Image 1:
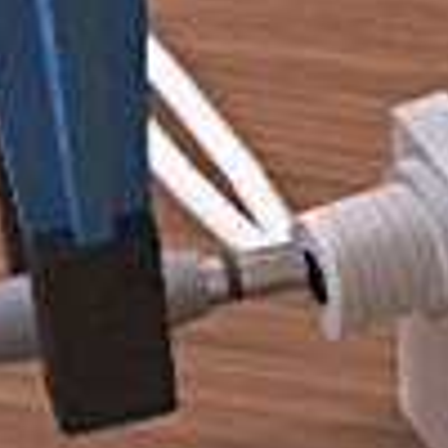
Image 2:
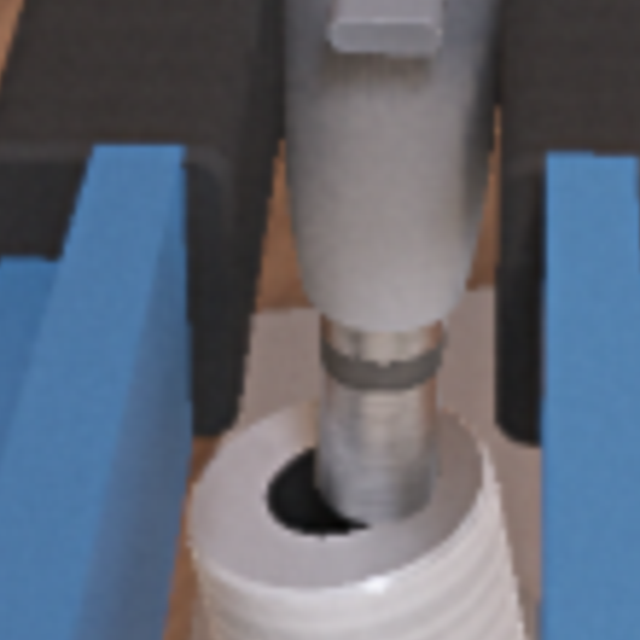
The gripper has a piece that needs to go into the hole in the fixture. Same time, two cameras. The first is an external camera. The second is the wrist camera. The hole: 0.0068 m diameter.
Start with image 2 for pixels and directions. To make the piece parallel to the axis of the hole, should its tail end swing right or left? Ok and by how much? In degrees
left, 11 degrees
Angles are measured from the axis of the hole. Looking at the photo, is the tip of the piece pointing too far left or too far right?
It's pointing too far left.
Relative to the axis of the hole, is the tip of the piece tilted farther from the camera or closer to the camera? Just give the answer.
farther
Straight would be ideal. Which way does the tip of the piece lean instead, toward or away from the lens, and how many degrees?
Away from the lens, 2°
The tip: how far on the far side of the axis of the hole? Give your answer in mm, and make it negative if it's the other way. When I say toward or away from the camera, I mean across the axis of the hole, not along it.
-1.4
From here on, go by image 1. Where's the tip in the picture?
(302, 263)
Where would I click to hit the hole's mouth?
(315, 278)
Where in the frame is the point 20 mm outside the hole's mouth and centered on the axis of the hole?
(161, 330)
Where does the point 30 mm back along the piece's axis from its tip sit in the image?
(55, 313)
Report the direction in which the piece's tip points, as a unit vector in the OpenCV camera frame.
[0.97, -0.21, 0.12]
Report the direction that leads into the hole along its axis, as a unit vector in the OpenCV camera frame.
[0.91, -0.33, 0.25]
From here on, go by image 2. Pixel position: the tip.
(377, 485)
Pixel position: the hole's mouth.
(337, 487)
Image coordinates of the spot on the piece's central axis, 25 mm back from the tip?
(390, 53)
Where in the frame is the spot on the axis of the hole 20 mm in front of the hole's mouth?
(266, 154)
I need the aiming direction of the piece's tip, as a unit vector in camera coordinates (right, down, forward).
[-0.04, 0.90, 0.44]
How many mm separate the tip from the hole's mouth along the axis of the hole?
0.7 mm
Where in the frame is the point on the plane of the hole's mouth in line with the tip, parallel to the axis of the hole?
(379, 495)
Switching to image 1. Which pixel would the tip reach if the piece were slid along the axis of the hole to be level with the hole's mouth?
(307, 261)
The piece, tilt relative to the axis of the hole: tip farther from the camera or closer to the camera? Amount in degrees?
closer, 8 degrees
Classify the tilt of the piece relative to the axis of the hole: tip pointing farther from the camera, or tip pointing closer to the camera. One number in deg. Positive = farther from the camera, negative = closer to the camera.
-8
